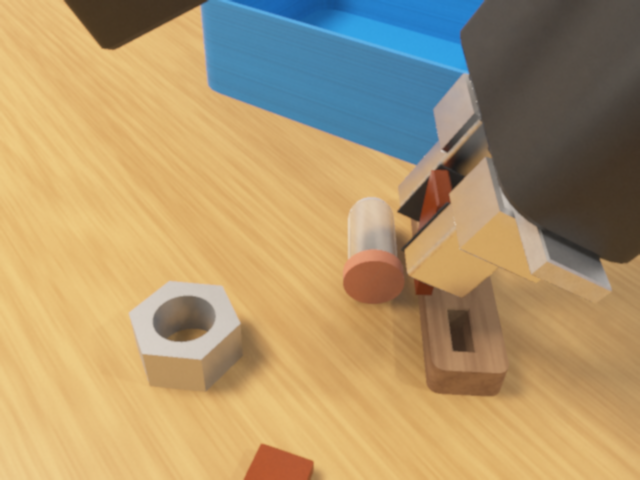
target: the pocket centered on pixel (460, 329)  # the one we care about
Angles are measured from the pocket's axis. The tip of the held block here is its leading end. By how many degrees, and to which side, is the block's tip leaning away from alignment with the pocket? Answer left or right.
2.3 degrees, left
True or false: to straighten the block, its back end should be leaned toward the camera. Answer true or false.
false
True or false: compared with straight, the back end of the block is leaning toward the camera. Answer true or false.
true
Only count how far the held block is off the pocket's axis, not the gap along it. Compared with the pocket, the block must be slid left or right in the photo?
Right
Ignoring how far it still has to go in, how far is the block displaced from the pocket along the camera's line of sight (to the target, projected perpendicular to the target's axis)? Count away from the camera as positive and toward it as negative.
+14.8 mm
